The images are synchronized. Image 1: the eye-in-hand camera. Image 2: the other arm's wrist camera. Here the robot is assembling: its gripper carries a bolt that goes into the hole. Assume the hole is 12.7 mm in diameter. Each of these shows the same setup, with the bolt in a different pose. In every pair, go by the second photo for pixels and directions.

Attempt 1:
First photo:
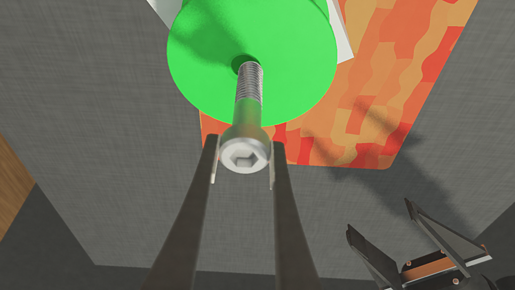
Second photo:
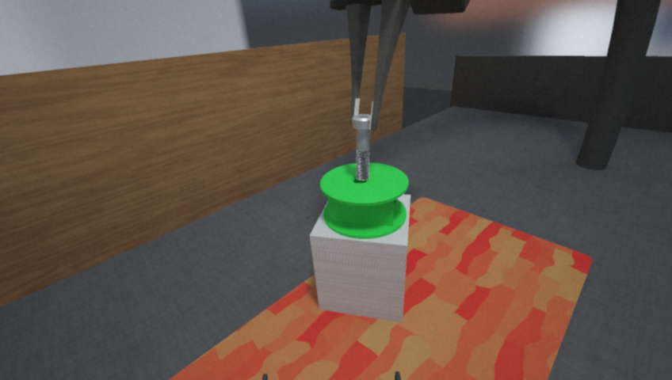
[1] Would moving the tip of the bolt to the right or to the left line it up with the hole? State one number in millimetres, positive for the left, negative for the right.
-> 3
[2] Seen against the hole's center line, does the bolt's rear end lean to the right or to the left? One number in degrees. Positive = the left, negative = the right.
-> -1.7
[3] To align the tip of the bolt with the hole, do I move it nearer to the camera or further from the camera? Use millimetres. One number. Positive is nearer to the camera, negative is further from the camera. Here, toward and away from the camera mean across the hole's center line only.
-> -2
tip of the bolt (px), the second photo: (362, 178)
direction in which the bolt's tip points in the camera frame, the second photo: [0.03, 0.89, 0.46]

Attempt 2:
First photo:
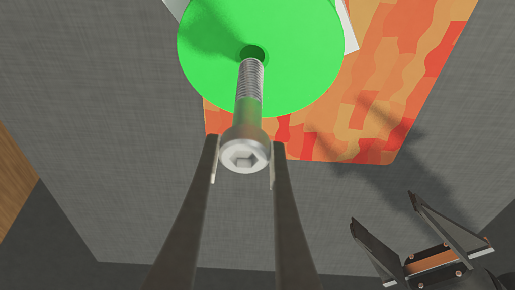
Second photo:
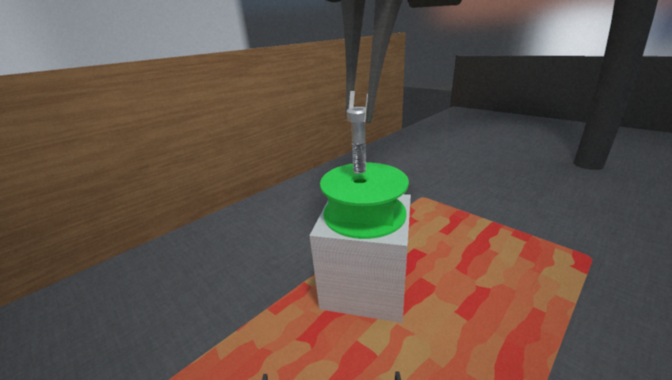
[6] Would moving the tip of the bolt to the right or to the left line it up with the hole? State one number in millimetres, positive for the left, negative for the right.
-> 0
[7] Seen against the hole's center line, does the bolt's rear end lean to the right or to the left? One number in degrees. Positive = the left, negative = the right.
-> 0.0
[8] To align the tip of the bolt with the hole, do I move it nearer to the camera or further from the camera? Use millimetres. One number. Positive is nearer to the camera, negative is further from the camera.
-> 0
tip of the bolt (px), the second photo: (359, 171)
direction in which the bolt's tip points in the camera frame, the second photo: [0.07, 0.88, 0.48]

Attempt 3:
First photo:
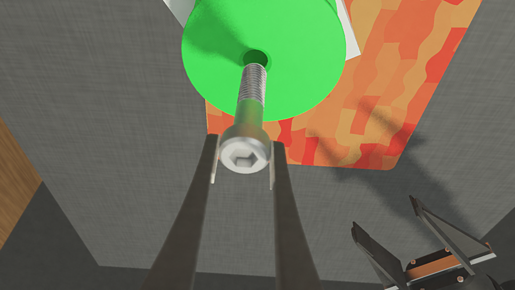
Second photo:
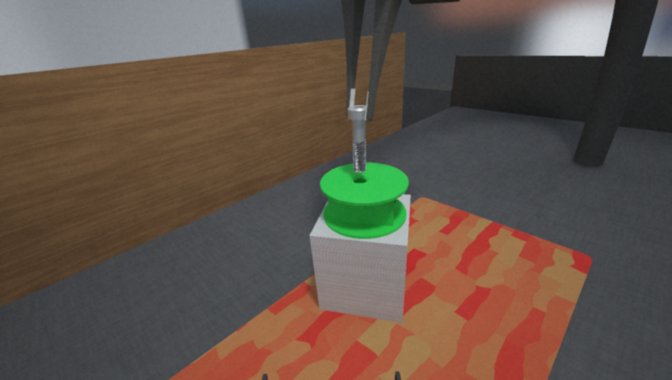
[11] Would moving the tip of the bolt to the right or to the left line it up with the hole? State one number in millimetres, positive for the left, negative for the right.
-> 0
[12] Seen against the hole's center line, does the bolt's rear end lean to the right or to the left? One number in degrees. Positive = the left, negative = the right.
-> -0.7
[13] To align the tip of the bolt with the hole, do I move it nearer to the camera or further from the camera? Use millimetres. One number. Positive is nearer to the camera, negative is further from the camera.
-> 0
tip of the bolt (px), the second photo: (359, 170)
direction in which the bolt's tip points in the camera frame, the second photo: [0.05, 0.90, 0.44]

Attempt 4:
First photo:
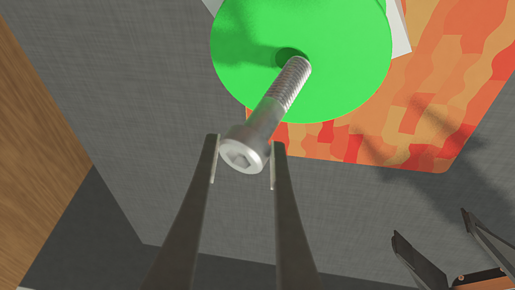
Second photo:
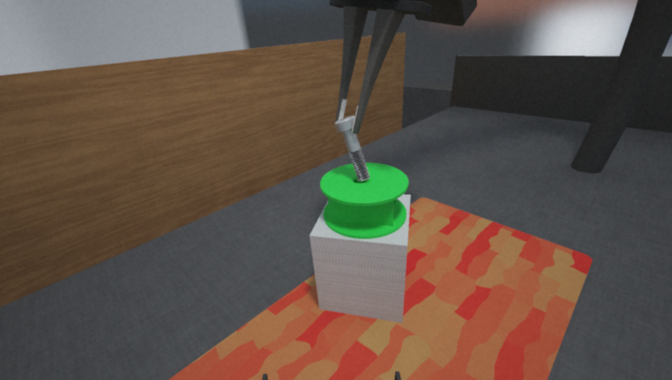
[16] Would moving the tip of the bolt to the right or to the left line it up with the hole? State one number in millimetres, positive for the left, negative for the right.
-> 4
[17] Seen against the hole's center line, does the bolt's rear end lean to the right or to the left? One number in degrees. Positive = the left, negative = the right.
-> 16.0
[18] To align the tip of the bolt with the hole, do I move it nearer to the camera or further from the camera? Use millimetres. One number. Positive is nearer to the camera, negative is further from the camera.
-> -4
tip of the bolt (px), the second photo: (364, 178)
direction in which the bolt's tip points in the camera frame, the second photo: [0.33, 0.90, 0.30]

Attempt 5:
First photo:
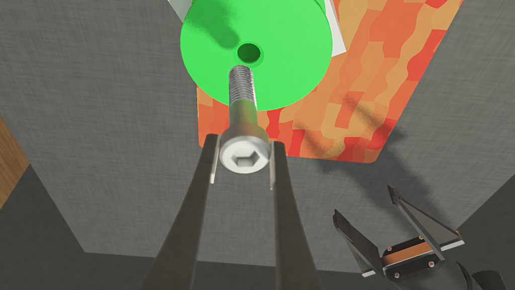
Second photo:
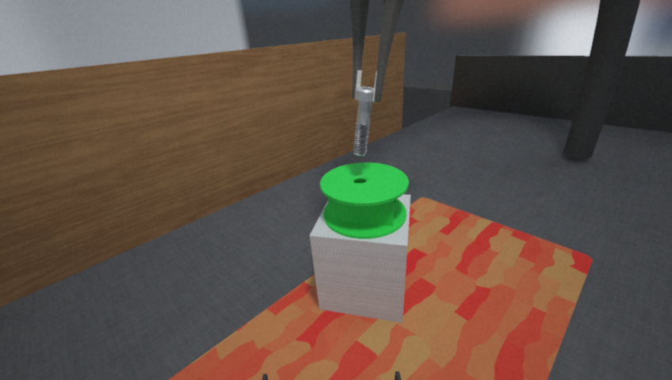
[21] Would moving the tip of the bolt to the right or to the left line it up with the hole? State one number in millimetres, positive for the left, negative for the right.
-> 1
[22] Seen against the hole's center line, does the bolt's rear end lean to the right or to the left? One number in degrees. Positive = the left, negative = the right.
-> -7.4
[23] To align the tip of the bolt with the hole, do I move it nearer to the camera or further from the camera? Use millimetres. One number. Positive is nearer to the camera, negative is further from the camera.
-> 5
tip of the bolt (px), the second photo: (359, 153)
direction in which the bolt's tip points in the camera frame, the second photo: [-0.06, 0.87, 0.48]

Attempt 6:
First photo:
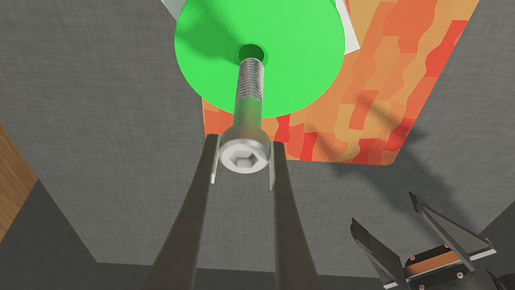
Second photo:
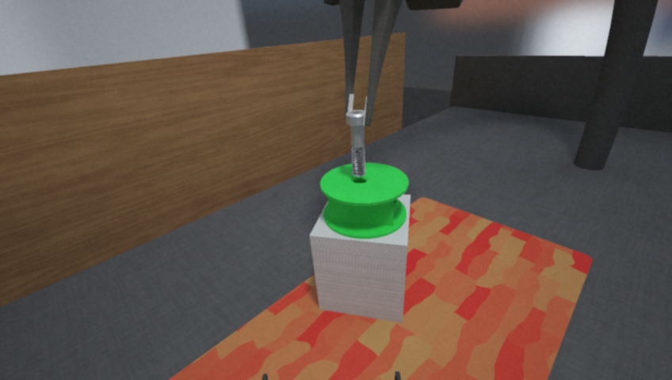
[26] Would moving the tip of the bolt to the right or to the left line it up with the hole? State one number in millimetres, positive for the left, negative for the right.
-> -1
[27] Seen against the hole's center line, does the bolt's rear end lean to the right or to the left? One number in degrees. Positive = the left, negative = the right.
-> 0.1
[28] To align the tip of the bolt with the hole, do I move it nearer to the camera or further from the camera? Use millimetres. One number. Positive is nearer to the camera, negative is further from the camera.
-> -2
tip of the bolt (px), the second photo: (358, 174)
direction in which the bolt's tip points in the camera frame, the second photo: [0.07, 0.88, 0.48]
